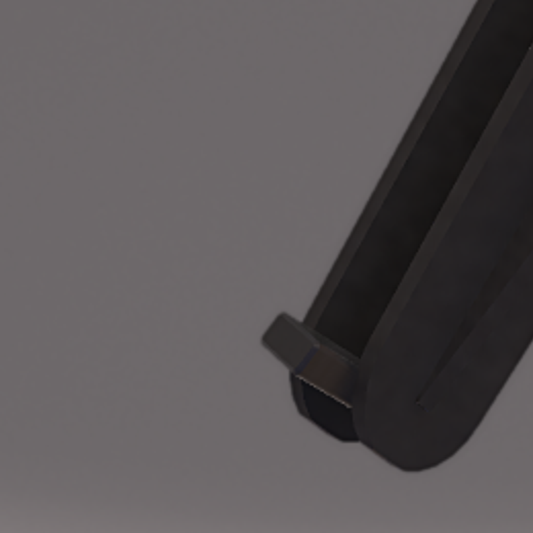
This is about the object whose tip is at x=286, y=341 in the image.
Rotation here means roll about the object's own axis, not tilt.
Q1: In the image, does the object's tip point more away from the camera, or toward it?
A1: Toward

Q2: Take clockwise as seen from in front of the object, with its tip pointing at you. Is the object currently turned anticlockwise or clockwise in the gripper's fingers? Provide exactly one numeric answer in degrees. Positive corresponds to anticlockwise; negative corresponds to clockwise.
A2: -13
